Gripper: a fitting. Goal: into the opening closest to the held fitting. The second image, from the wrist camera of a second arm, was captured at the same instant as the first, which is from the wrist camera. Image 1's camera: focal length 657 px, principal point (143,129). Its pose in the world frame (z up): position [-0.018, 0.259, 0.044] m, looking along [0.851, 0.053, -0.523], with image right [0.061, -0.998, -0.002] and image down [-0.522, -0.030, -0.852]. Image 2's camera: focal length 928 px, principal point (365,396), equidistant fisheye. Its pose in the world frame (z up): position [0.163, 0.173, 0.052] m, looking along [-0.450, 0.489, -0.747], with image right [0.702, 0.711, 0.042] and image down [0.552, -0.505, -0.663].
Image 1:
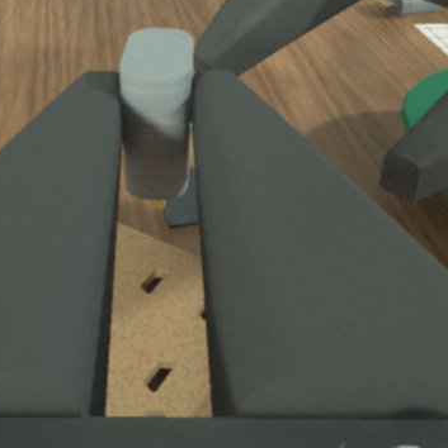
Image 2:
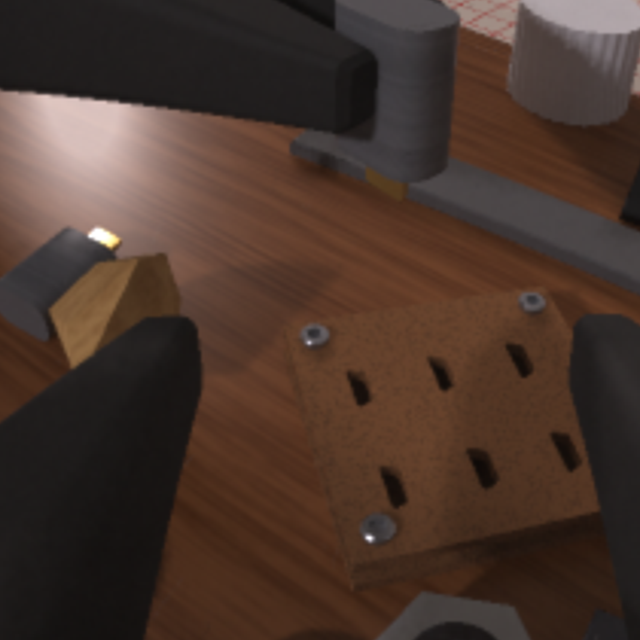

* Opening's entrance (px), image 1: (159,373)
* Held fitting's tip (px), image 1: (159,195)
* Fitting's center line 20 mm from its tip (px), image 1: (158,108)
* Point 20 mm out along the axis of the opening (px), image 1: (160,311)
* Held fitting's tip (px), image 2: (388,188)
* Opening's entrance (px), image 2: (360,386)
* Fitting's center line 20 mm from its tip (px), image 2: (393,74)
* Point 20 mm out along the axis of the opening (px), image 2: (365,311)
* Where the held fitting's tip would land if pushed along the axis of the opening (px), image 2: (373,393)
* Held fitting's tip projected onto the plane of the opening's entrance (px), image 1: (156,362)
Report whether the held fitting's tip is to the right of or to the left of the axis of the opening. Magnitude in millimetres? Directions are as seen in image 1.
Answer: 0.5 mm left
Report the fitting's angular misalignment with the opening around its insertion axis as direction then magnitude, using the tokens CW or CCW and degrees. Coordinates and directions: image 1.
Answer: CCW 26
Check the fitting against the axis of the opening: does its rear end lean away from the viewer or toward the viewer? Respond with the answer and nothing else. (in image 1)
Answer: Toward
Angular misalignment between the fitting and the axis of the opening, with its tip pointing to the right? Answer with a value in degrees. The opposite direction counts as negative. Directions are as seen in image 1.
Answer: 1
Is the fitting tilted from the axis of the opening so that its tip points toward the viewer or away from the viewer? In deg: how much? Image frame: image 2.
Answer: 2° toward
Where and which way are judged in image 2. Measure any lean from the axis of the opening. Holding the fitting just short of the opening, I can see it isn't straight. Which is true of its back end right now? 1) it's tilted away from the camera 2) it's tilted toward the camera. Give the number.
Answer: 1
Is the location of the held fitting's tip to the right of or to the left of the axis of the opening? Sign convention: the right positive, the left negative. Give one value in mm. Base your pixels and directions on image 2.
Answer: 2.6
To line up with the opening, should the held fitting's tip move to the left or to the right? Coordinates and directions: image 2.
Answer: Left
